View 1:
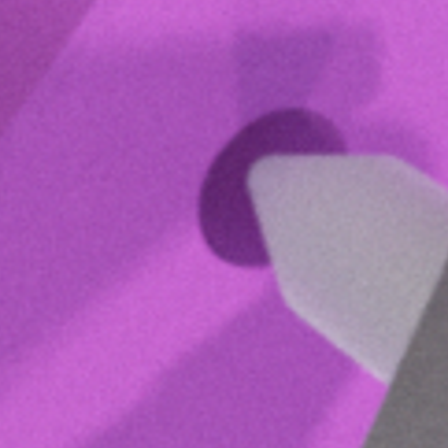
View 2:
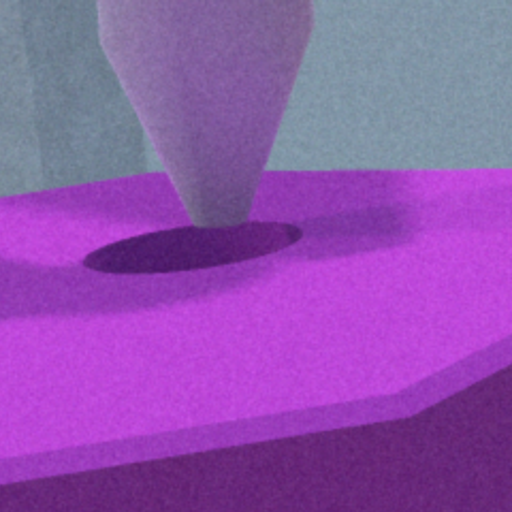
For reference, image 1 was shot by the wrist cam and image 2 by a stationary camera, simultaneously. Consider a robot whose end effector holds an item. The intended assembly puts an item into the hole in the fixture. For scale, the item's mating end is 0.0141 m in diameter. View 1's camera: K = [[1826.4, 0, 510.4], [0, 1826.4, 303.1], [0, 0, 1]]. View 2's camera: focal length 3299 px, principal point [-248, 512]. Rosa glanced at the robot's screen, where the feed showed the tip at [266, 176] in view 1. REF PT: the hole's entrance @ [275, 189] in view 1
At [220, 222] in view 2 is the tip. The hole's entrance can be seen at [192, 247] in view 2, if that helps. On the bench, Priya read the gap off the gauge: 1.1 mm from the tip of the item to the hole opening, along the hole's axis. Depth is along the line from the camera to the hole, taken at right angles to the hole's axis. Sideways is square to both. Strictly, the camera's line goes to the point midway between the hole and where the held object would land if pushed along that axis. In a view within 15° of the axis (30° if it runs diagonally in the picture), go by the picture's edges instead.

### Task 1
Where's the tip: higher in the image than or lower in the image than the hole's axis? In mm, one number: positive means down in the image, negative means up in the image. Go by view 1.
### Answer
-0.4
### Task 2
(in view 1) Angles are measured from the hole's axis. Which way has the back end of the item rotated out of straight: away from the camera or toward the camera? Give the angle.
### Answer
Toward the camera, 3°
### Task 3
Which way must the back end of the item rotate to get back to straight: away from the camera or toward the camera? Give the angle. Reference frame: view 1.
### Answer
Away from the camera, 3°
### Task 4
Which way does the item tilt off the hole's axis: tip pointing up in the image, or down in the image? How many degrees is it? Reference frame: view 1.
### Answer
Down, 2 degrees
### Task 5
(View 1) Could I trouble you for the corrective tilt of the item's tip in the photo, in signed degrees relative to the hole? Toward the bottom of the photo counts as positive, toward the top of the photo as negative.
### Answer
-2°
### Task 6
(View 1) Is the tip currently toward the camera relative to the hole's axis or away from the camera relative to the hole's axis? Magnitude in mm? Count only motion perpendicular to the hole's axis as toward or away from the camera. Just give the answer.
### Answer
Toward, 2.6 mm
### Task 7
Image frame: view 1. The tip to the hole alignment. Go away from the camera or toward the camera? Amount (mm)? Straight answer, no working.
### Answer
Away, 2.6 mm
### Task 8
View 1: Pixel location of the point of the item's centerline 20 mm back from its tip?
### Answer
[412, 282]
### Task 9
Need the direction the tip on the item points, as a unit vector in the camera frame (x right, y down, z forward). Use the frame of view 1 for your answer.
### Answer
[-0.62, -0.43, 0.65]
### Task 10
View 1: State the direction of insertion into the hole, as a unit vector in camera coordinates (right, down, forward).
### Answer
[-0.62, -0.48, 0.62]
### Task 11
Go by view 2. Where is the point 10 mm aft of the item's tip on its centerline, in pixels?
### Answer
[209, 73]
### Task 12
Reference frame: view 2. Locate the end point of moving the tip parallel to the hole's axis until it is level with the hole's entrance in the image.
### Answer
[222, 237]
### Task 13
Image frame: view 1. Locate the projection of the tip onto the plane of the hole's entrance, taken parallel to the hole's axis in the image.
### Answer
[259, 170]
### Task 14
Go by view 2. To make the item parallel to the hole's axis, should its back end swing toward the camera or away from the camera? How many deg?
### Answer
Toward, 1 degree
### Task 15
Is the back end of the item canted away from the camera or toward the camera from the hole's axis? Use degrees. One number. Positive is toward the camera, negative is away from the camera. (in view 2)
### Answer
-1
